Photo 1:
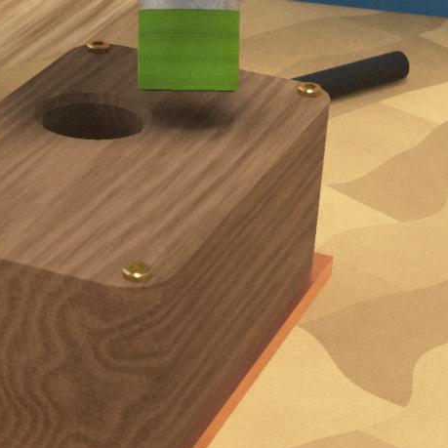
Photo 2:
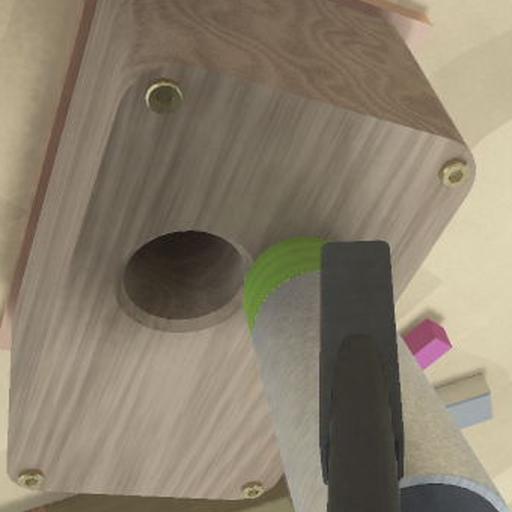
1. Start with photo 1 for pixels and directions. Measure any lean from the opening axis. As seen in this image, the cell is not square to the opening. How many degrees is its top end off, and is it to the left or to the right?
2 degrees, to the left
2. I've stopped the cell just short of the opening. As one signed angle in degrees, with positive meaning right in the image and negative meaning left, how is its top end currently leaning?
-2°
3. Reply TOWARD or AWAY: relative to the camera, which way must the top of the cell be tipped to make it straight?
TOWARD
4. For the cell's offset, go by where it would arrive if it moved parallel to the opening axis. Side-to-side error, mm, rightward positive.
19.4 mm
